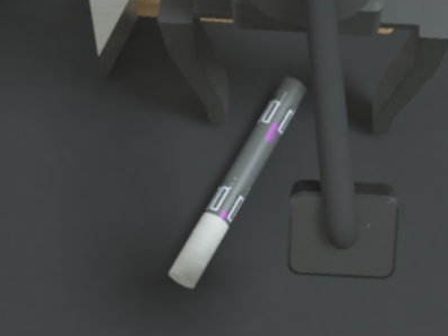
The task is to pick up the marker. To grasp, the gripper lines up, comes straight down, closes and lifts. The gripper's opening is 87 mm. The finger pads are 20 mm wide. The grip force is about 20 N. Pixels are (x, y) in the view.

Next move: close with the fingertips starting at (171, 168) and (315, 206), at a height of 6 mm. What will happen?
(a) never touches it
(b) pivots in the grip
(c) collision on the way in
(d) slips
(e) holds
e
